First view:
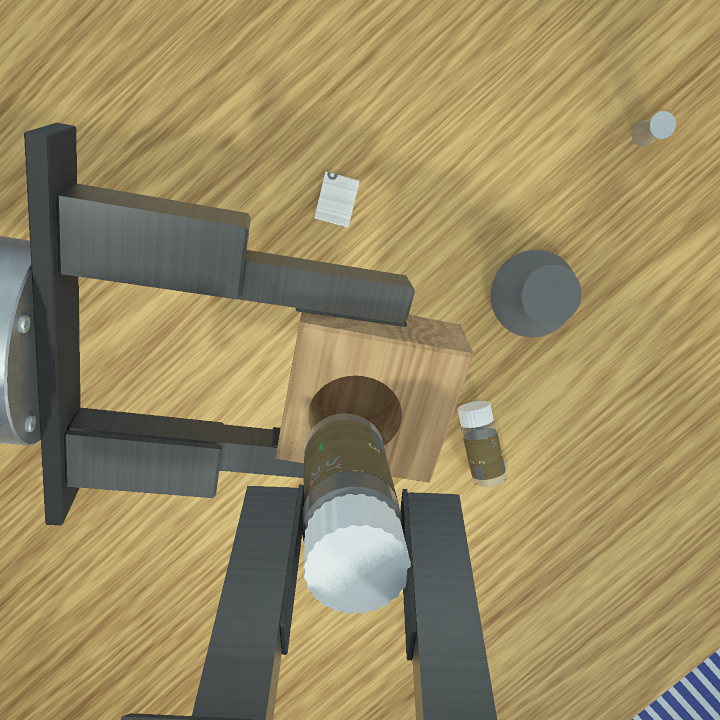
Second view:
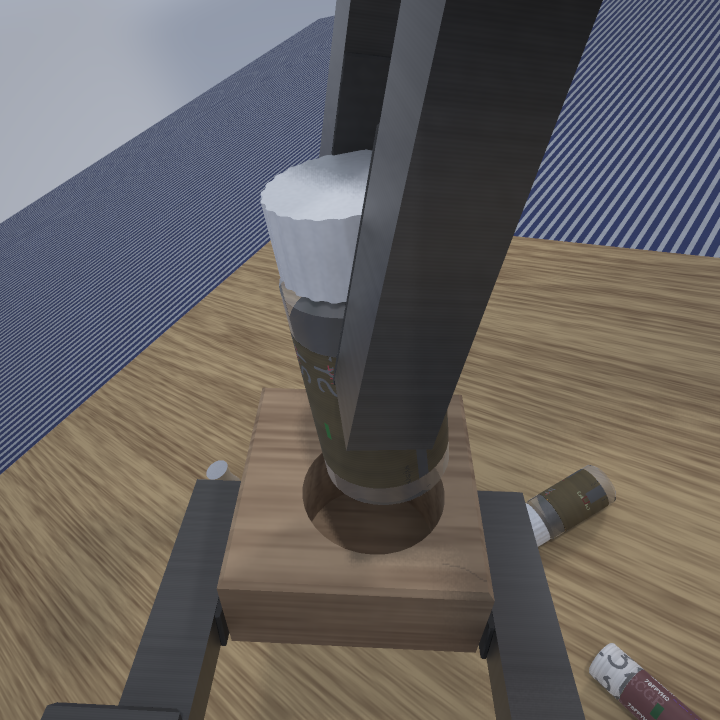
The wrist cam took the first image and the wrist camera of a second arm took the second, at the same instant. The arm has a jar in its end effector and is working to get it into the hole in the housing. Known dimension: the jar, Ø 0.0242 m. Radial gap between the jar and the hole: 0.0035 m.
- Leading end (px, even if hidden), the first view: (343, 446)
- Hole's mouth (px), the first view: (355, 416)
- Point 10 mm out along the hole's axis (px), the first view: (355, 433)
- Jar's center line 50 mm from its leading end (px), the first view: (355, 548)
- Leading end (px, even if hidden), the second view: (387, 460)
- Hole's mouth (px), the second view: (373, 489)
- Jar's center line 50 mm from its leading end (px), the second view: (351, 231)
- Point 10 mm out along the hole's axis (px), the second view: (375, 460)
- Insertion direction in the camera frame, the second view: [-0.01, 0.76, 0.65]
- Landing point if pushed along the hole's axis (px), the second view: (384, 503)
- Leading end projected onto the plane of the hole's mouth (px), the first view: (343, 420)
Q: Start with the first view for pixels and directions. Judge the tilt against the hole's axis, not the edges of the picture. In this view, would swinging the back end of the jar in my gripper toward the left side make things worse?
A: No
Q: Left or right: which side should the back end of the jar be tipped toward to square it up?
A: Left
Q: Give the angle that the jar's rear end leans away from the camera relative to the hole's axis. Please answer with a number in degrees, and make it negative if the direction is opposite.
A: -9
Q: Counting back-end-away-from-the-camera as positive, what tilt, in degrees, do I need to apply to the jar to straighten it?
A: 9 degrees
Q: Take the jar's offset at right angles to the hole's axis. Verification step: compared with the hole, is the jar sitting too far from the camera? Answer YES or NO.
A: YES
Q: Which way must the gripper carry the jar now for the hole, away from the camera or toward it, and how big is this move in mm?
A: Toward the camera, 1.5 mm.
